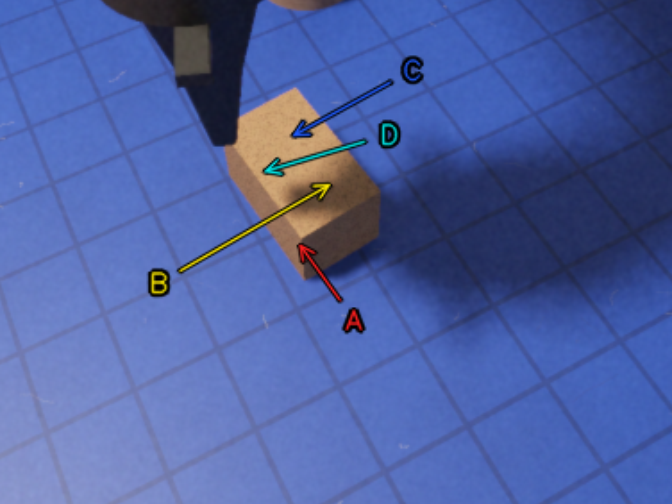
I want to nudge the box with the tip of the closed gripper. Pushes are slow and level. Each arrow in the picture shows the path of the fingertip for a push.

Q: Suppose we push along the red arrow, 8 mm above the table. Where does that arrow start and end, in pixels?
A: From [340, 300] to [300, 245]

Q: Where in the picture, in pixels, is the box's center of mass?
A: [300, 182]

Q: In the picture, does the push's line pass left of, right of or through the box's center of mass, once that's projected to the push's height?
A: Left of it

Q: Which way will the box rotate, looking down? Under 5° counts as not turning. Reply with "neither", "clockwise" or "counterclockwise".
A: clockwise
